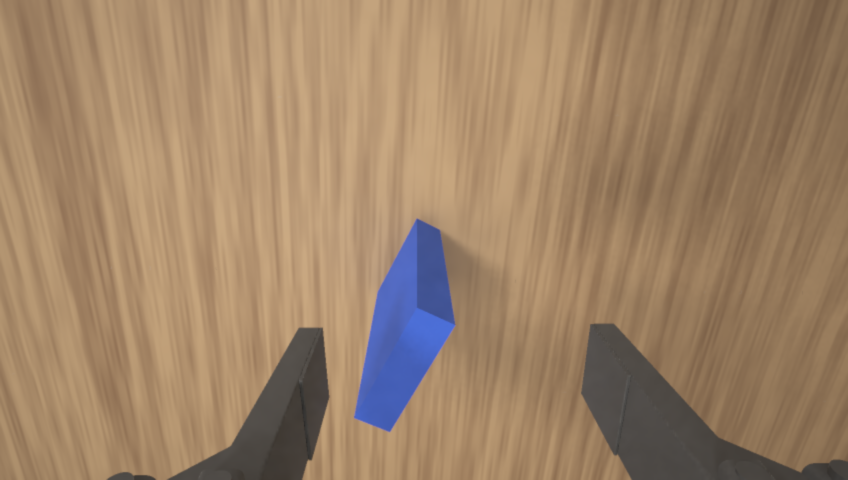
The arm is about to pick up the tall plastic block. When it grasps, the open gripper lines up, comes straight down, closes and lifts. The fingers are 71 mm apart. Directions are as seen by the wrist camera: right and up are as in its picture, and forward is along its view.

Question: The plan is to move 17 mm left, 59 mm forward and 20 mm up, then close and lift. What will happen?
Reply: It's held firmly, and lifts cleanly.

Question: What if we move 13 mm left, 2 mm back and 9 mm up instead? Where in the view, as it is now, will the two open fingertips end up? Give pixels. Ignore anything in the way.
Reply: (275, 333) and (539, 329)
